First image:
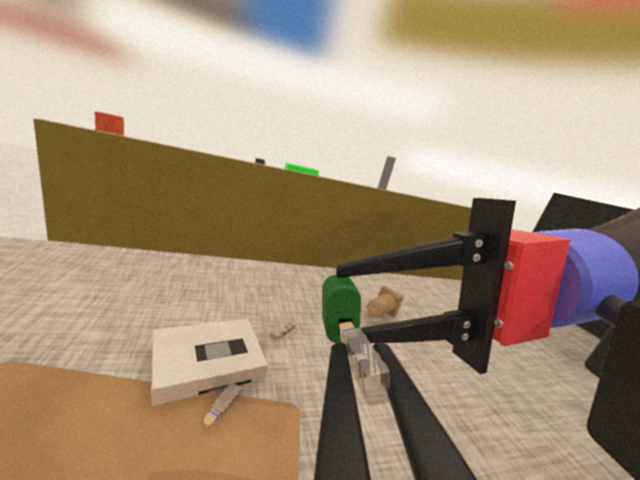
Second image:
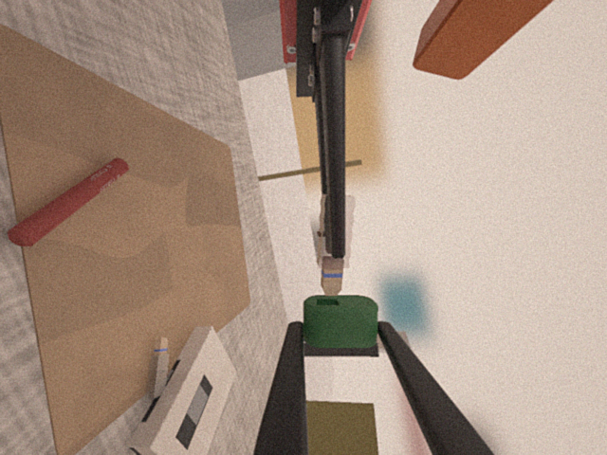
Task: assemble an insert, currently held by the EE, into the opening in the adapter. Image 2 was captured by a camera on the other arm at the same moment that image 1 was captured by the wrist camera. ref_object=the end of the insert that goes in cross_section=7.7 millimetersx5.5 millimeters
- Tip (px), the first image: [344, 327]
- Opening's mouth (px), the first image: [345, 327]
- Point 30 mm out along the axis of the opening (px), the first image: [361, 369]
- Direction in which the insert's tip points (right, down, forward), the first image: [-0.16, -0.19, 0.97]
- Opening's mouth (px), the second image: [327, 301]
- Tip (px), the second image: [330, 294]
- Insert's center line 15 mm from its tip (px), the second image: [332, 259]
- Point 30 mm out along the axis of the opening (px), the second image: [328, 229]
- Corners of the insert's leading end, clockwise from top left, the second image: [323, 292], [334, 292], [336, 295], [325, 295]
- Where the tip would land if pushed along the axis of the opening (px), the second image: [330, 300]
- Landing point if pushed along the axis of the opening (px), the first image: [342, 324]
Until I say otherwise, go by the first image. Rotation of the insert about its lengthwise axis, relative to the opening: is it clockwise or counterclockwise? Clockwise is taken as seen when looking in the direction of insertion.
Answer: Counterclockwise
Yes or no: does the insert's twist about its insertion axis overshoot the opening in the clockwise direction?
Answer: No
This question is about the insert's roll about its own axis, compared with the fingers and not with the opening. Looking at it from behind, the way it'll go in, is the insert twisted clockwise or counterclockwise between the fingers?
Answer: counterclockwise
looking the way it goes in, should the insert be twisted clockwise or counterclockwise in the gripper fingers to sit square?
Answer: clockwise
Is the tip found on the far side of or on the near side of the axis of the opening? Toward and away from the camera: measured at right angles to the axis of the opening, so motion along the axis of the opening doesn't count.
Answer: Near side
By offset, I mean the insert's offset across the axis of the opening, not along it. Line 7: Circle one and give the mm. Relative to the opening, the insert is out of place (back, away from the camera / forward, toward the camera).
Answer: Forward, toward the camera, 1.8 mm
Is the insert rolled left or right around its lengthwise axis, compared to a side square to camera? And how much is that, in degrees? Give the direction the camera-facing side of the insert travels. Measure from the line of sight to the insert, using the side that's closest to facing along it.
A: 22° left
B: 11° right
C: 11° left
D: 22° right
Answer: D
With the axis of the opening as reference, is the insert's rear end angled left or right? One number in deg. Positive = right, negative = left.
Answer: 5
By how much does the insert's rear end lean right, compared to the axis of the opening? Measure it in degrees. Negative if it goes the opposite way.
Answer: 5
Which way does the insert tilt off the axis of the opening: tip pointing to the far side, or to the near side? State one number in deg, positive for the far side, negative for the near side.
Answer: 1
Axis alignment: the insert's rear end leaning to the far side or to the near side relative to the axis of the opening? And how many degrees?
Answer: Near side, 1°
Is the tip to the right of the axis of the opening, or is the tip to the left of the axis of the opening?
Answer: Left
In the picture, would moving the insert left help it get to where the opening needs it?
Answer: No
